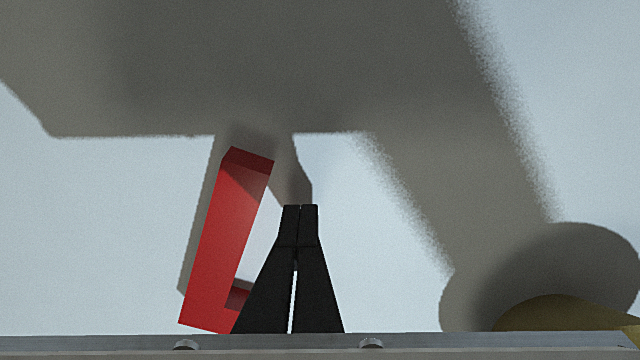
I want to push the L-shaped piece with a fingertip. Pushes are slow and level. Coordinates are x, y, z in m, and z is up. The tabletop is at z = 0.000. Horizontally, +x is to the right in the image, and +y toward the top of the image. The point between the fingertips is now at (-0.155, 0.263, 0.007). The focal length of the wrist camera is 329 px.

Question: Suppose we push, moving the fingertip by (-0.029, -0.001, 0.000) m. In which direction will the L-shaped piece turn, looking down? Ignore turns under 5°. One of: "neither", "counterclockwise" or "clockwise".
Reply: counterclockwise

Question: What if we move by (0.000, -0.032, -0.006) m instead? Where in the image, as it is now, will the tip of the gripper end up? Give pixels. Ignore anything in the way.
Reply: (303, 271)

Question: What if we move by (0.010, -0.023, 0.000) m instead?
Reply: (328, 263)

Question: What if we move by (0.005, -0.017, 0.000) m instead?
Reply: (315, 251)

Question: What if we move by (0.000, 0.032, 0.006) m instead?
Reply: (297, 139)

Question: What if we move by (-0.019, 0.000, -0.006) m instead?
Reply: (253, 207)
